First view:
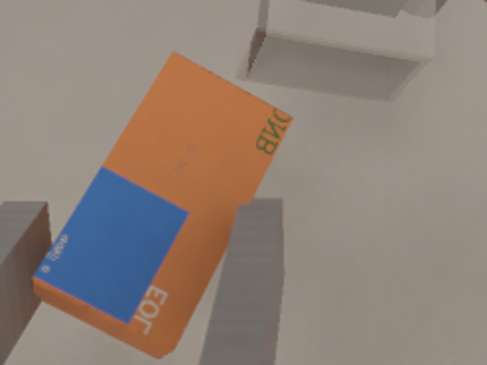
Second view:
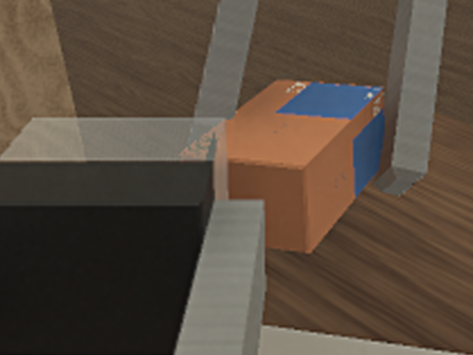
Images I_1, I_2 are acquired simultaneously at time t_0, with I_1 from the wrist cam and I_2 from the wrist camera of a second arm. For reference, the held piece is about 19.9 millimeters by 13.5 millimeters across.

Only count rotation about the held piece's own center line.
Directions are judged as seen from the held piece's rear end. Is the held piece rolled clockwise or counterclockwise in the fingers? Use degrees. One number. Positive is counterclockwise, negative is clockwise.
-19
